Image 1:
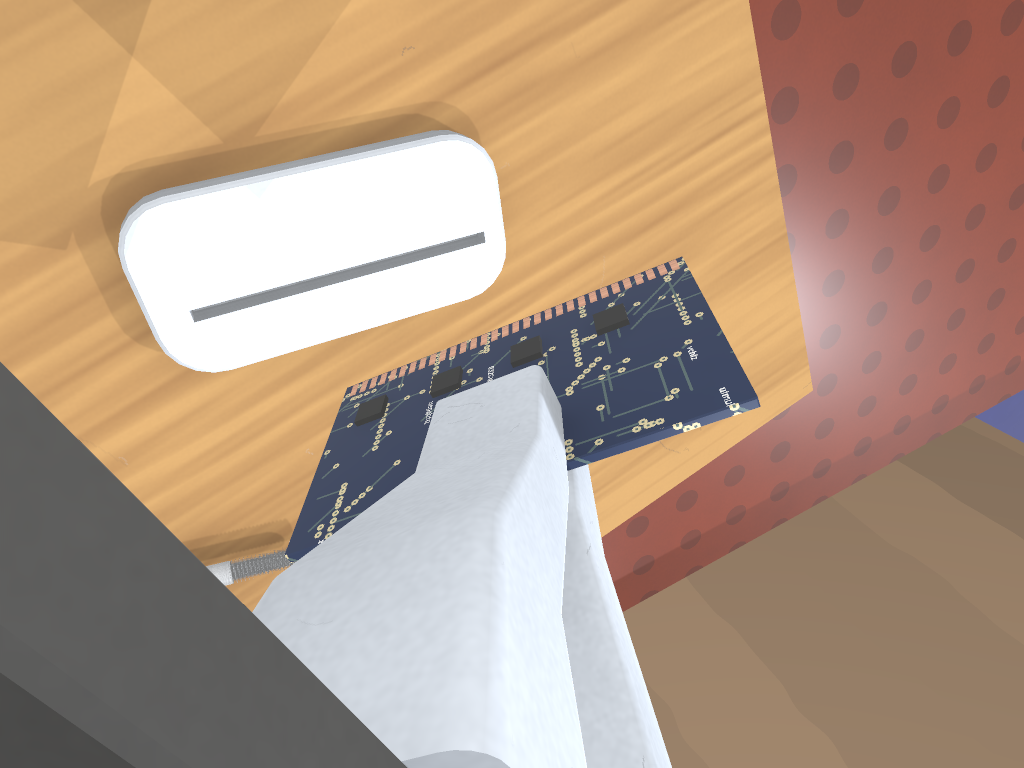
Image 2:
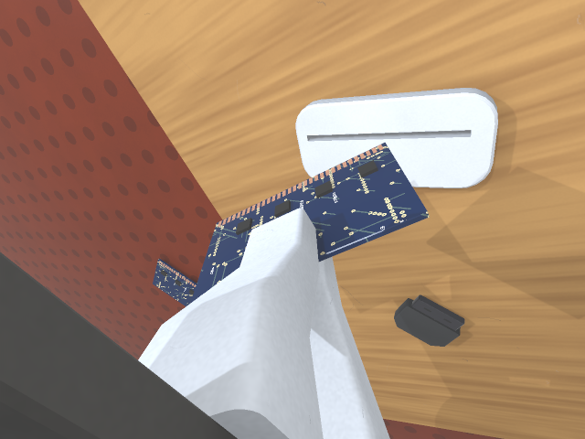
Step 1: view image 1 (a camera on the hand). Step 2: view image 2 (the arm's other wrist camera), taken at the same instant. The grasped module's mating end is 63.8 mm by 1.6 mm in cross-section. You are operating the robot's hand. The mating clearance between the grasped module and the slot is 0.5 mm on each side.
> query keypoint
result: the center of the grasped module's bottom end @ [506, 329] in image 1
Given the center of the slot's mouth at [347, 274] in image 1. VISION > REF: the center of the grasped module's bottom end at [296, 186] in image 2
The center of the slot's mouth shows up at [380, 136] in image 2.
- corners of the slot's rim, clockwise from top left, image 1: [190, 310], [483, 231], [485, 242], [194, 322]
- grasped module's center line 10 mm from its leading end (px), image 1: [506, 358]
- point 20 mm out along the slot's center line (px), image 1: [368, 308]
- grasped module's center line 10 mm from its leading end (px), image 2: [296, 201]
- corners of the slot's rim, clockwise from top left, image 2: [307, 135], [471, 129], [470, 136], [308, 141]
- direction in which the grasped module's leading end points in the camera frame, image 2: [0.00, -0.55, 0.84]
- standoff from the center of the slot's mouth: 43.0 mm
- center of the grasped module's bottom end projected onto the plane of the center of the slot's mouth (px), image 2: [335, 136]
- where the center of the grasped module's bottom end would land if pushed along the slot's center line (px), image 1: [431, 254]
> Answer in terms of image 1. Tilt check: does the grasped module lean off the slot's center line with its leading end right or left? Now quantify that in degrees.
24° right
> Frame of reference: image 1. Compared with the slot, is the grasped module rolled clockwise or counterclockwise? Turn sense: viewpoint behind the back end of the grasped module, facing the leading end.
counterclockwise
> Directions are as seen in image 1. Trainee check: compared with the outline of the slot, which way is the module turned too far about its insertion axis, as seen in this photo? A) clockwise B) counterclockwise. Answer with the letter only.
B
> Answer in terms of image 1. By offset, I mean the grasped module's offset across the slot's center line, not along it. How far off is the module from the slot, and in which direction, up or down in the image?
1.9 mm up
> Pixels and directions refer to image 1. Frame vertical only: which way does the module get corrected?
Toward the bottom
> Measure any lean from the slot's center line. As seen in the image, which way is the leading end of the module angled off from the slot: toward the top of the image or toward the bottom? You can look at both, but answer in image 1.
top
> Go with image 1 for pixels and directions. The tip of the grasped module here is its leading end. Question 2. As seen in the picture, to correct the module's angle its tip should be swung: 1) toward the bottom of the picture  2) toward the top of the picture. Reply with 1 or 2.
1
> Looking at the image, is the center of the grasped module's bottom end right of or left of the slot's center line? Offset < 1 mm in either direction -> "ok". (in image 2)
left
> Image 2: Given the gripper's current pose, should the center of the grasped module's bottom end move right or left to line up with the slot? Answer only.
right
